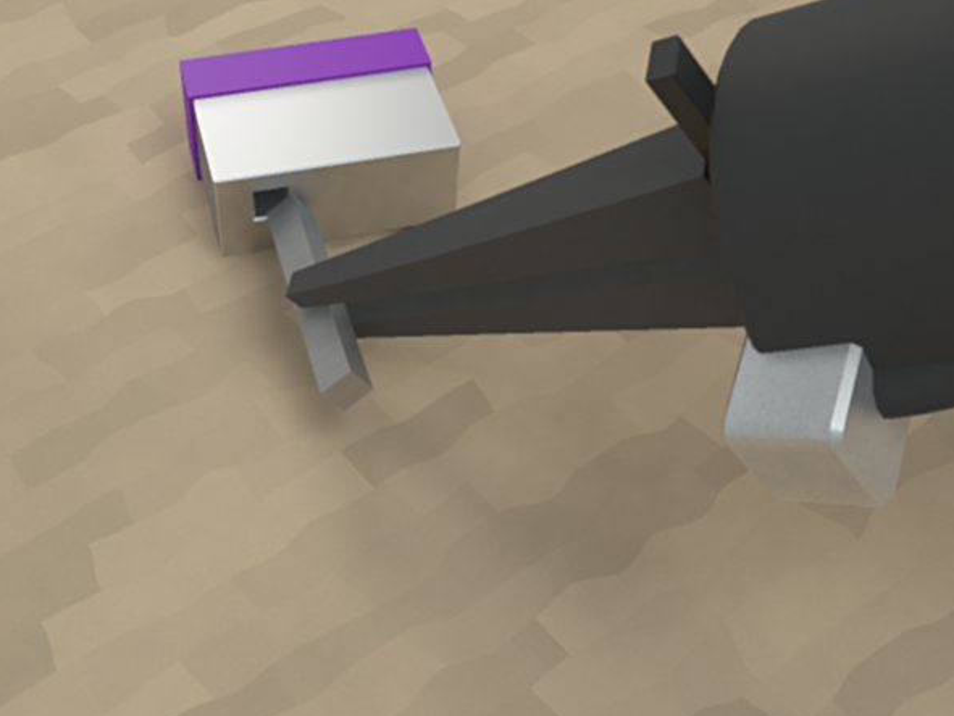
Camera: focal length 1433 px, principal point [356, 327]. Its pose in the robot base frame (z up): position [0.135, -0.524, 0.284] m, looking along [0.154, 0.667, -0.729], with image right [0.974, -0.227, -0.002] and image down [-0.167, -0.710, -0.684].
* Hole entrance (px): [272, 203]
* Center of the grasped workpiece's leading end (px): [289, 213]
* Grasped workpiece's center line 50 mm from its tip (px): [327, 331]
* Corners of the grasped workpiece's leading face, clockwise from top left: [266, 213], [291, 193], [312, 212], [287, 232]
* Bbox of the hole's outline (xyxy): [253, 187, 290, 219]
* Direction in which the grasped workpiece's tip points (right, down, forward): [-0.23, -0.66, 0.72]
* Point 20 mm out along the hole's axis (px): [286, 252]
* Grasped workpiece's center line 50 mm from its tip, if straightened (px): [328, 342]
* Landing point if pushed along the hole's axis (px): [288, 208]
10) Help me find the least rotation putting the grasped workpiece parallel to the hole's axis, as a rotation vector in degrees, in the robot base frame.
[4, 0, 0]
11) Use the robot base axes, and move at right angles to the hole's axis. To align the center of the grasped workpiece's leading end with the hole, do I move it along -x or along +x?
-x
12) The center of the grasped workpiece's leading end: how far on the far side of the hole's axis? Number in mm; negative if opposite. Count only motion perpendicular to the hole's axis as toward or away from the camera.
3.5
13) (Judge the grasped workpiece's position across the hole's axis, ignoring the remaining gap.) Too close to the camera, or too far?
Too far.
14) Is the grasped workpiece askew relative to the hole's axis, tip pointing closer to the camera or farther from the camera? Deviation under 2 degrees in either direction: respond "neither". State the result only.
Farther
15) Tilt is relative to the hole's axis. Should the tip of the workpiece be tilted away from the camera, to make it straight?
No
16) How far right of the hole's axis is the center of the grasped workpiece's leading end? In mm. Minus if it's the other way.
3.9
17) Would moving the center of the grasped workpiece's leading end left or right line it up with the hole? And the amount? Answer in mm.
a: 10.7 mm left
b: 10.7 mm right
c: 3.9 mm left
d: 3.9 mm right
c
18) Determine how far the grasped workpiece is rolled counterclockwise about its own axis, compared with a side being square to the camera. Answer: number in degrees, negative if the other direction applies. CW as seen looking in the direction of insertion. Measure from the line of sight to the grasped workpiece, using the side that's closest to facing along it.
25.0
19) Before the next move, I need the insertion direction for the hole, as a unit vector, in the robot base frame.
[0.00, 1.00, 0.00]
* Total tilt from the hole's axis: 4.4 degrees
